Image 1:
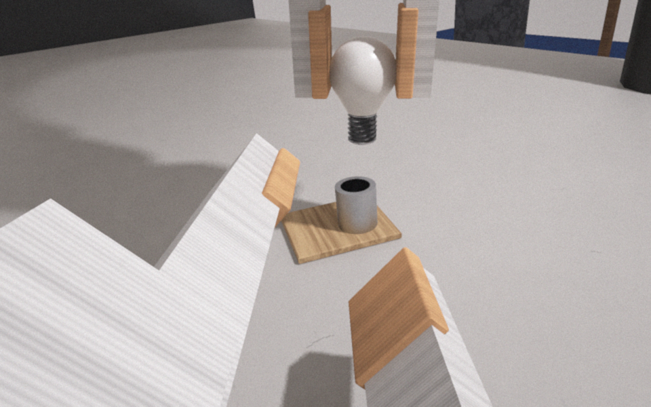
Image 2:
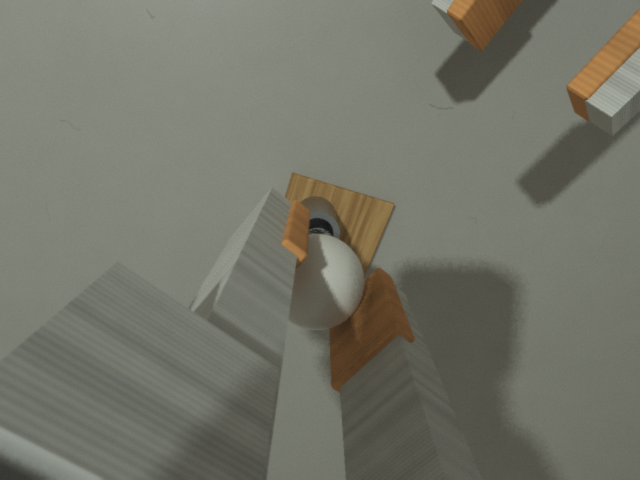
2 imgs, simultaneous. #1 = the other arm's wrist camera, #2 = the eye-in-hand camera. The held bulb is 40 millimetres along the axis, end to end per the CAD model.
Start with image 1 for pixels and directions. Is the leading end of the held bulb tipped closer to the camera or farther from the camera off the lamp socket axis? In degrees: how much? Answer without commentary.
0°

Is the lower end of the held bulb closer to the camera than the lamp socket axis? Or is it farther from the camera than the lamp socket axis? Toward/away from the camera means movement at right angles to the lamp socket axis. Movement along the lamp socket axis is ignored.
Closer

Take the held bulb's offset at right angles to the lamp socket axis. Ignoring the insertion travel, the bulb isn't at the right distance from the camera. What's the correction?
Move it farther from the camera.

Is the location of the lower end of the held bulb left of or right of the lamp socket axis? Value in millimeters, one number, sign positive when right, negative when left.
4

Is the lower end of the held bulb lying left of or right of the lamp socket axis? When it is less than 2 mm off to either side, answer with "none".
Right
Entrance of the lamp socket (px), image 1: (355, 185)
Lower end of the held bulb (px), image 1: (362, 139)
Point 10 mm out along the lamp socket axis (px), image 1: (353, 164)
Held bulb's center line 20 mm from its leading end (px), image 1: (362, 91)
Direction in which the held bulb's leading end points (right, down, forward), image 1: [0.03, 0.87, 0.49]
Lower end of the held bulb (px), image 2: (317, 243)
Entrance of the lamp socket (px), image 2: (316, 233)
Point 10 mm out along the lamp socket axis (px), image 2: (317, 244)
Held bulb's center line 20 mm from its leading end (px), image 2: (316, 269)
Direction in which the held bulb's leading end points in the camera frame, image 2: [0.00, -0.37, 0.93]
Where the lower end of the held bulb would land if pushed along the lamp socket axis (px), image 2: (314, 219)
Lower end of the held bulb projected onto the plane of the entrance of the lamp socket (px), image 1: (364, 189)

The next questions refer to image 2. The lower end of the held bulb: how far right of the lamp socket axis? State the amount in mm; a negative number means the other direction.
0
